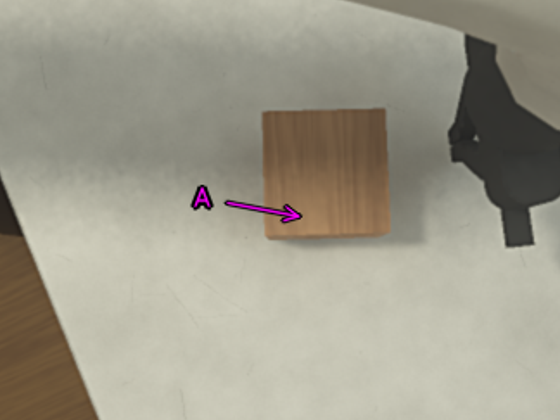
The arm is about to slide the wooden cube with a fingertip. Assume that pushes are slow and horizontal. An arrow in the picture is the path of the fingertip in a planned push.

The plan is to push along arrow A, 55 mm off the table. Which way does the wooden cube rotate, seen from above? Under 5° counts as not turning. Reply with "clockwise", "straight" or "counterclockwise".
counterclockwise
